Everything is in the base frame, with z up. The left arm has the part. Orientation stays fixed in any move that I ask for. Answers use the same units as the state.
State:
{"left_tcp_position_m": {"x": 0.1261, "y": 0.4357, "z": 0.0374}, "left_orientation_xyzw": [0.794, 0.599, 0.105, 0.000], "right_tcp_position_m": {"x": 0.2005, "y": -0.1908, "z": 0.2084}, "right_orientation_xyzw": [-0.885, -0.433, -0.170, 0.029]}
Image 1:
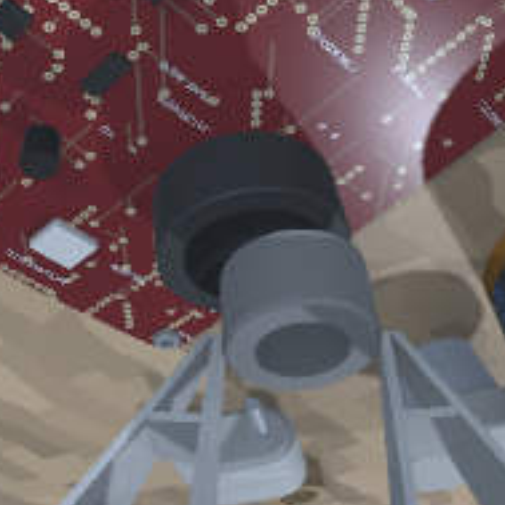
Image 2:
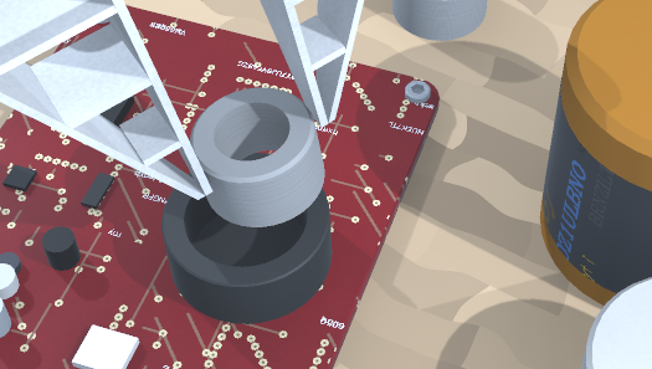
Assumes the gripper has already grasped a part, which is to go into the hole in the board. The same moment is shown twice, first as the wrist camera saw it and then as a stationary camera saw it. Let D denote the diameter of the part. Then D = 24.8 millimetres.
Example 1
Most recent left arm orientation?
[0.794, 0.599, 0.105, 0.000]
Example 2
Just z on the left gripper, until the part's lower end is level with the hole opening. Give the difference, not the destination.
{"x": 0.0000, "y": 0.0000, "z": -0.0073}
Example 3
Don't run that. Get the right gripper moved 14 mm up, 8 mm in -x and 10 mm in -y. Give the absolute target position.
{"x": 0.1925, "y": -0.2008, "z": 0.2224}
